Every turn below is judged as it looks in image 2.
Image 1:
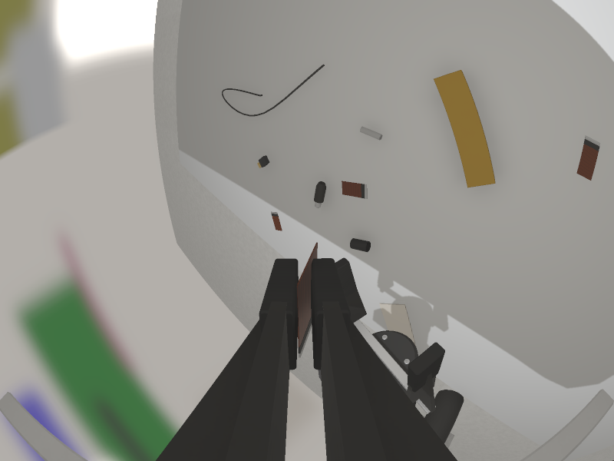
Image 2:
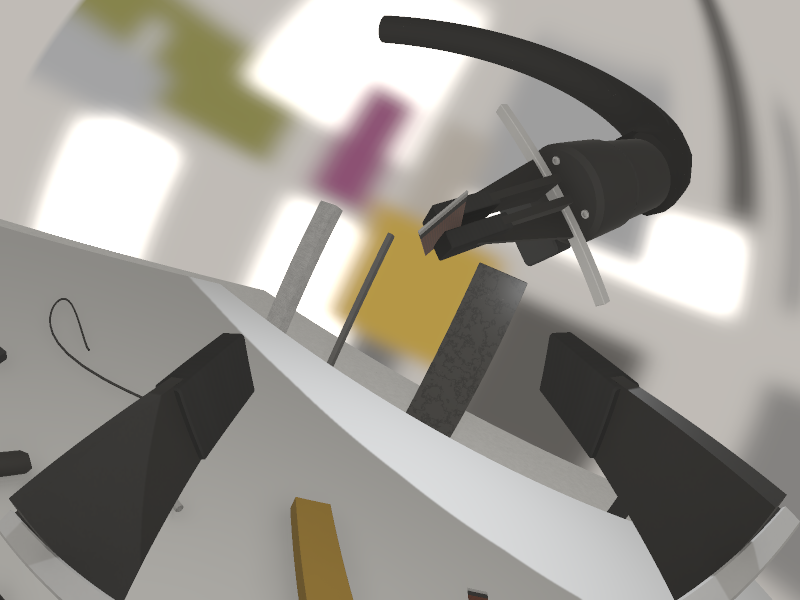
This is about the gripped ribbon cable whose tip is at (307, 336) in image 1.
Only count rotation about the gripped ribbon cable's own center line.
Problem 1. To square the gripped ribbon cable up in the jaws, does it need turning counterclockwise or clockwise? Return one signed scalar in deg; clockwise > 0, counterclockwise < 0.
17
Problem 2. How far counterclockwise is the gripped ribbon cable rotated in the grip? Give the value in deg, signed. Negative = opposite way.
17
